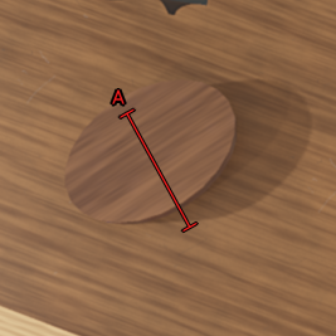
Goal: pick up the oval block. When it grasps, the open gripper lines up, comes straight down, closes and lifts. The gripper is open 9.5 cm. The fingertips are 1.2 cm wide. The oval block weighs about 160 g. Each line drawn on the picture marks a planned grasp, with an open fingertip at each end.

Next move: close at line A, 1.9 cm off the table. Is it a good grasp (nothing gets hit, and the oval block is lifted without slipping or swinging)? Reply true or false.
false
